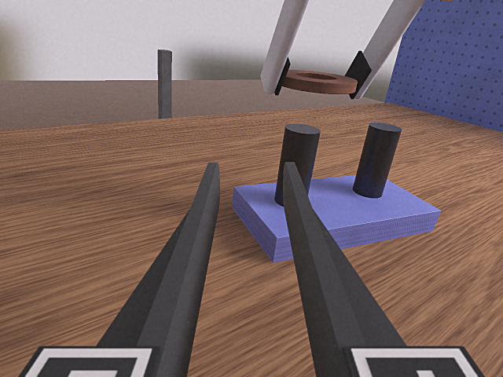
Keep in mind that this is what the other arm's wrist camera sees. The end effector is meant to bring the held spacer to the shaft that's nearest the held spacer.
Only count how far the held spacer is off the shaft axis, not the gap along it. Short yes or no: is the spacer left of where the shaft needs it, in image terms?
No

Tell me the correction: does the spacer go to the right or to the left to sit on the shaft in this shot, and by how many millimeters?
To the left, 2.6 millimeters
